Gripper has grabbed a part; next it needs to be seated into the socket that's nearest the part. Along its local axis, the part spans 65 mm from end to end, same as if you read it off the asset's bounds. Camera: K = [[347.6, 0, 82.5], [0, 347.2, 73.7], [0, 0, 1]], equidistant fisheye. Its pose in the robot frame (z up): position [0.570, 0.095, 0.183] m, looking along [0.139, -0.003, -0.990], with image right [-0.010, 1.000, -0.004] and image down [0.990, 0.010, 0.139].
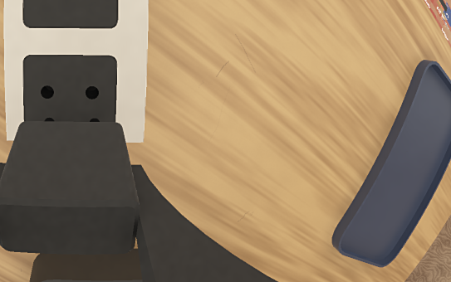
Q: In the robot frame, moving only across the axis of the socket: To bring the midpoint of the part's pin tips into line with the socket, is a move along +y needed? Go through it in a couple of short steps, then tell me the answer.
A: Move right ≈ -1.0 mm, along [-0.01, 1.00, 0.00]
Move down in the image ≈ -12.2 mm, along [1.00, 0.01, 0.00]
y: -1.0 × 1.0 + -12.2 × 0.01 = -1.1 mm
So: No
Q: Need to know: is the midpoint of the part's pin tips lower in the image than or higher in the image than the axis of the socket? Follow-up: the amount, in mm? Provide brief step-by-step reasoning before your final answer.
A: Tip at [71, 121], socket at [69, 92]
Gap along the axis ≈ 2.6 mm
Pushed straight in, it lands at [72, 120]
Its miss has a component of 27.7 px down in the image
Scale that way ≈ 2.28 px/mm
Offset = 27.7 / 2.28 = 12.1 mm
So: Lower, 12.1 mm
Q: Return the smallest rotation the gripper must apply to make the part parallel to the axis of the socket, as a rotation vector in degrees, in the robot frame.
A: [0, -11, 0]
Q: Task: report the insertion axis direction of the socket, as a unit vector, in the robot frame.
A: [0.00, 0.00, -1.00]
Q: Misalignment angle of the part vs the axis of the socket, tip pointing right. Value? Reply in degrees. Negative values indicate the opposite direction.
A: 0
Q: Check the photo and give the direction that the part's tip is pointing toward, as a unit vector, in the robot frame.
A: [-0.19, -0.01, -0.98]
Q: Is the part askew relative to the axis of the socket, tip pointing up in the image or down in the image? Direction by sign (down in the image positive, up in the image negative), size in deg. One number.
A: -11
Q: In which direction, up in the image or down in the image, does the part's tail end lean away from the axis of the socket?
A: Down
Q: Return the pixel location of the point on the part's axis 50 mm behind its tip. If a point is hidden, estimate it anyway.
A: [67, 197]
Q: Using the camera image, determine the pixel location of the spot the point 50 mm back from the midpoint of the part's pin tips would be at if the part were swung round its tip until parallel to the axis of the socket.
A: [65, 169]
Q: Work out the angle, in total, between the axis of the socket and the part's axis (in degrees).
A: 11°
